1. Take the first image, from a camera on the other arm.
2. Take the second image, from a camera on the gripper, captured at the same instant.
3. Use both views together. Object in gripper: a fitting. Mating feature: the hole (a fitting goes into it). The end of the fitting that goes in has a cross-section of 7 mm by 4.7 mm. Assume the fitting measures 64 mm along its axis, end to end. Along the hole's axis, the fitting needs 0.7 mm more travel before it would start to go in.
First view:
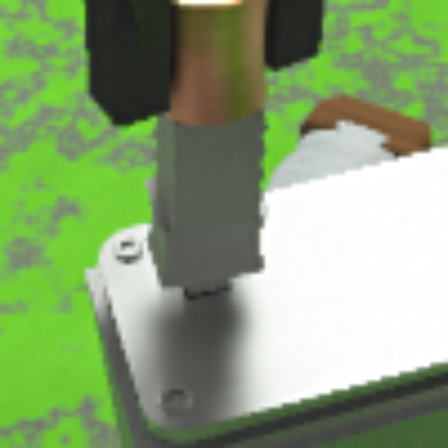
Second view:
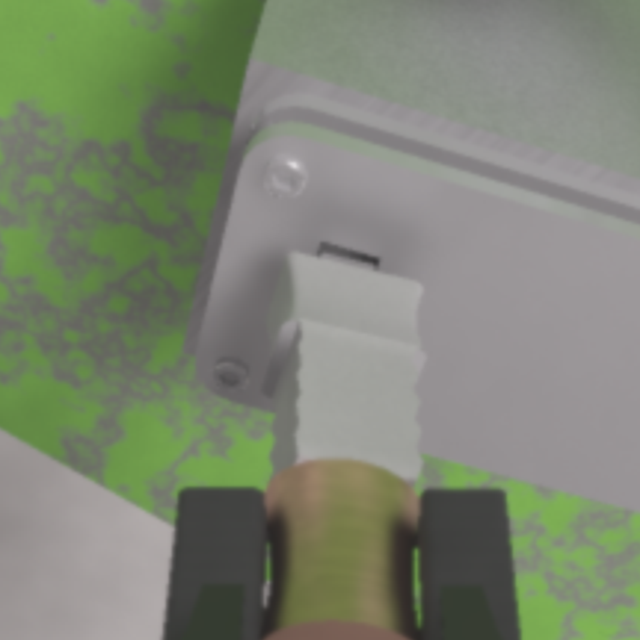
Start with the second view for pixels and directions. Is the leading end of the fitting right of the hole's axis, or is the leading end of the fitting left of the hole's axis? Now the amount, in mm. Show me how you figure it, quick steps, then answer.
Tip at x=343, y=272, hole at x=345, y=267
Gap along the axis ≈ 0.7 mm
Pushed straight in, it lands at x=343, y=268
Its miss has a component of 1.2 px left
Scale that way ≈ 7.67 px/mm
Offset = 1.2 / 7.67 = 0.2 mm
Final answer: 0.2 mm left

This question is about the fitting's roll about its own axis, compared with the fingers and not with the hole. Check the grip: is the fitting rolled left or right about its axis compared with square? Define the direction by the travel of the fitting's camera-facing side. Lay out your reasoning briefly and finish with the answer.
Across its tip, its midline runs from x=317, y=265 to x=368, y=278
Square in the fingers, that would run from x=316, y=271 to x=370, y=272
So it's rolled about 16° right
Final answer: Right

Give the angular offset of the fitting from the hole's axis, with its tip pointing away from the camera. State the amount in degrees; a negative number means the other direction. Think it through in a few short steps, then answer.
Tip at x=343, y=272
50 mm back along its center line: x=342, y=559
If it were straight, that would be at x=298, y=548
The difference has a component of 5.1 px farther from the camera
At about 6.39 px/mm, that's 5.1 / 6.39 = 0.8 mm
Its tail end leans asin(0.8 / 50) = 1° that way, so its tip points closer to the camera
Final answer: -1

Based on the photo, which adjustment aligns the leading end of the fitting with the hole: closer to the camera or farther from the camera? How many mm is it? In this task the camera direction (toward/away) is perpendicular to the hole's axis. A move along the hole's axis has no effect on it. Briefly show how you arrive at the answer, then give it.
The second view: tip at x=343, y=272, hole at x=345, y=267
The first view: tip at x=204, y=281, hole at x=205, y=282
Let g be the gap along the axis, d the offset away from the second view's camera, and s the offset to the right in the second view
s ≈ -0.2 mm
In the second view it looks 0.7 mm out along the axis: 0.58 g + 0.82 d = 0.7
In the first view it looks 0.2 mm out along the axis: 0.65 g - 0.73 d + 0.23 s = 0.2
Solving: g = 0.7 mm, d = 0.3 mm
Final answer: 0.3 mm closer
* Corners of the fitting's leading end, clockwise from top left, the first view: x=181, y=274, x=221, y=267, x=228, y=288, x=187, y=295
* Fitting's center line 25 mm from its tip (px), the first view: x=207, y=175
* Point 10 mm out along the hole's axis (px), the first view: x=200, y=243
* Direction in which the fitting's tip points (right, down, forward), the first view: [-0.02, 0.72, 0.69]
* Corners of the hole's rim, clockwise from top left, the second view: x=321, y=241, x=379, y=258, x=368, y=291, x=311, y=275
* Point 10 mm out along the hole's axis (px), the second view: x=337, y=313
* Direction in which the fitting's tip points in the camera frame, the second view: [-0.01, -0.77, 0.64]
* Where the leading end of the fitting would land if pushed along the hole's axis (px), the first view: x=205, y=284
